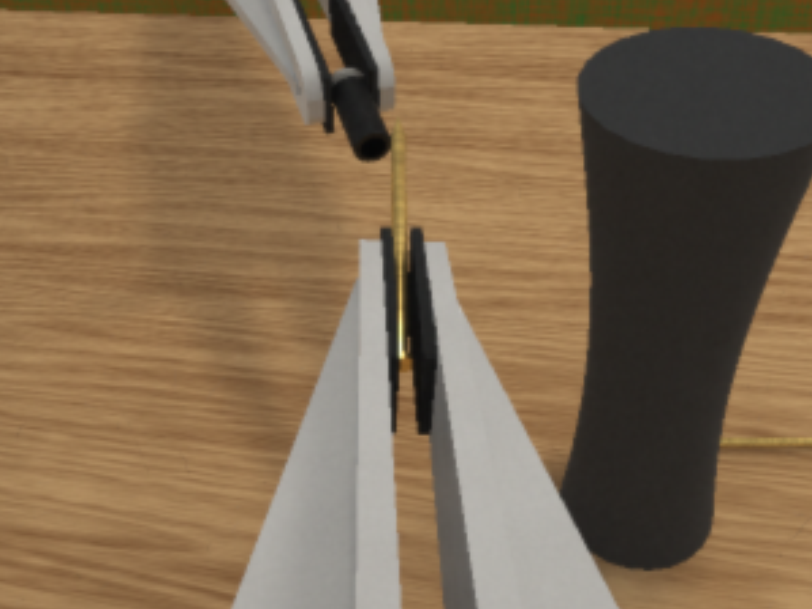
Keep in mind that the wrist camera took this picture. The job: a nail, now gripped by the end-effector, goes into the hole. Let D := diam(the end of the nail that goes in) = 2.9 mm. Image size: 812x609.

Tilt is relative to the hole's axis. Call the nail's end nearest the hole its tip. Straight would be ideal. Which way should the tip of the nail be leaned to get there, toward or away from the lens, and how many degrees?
Away from the lens, 8°
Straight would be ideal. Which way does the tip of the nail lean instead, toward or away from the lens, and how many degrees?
Toward the lens, 8°
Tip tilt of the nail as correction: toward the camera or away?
As correction, the tip should be tilted 8° away from the camera.
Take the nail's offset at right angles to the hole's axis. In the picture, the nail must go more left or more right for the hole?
More left
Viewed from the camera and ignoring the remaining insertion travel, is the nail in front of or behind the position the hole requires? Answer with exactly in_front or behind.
in_front
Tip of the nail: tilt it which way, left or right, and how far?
19° to the left
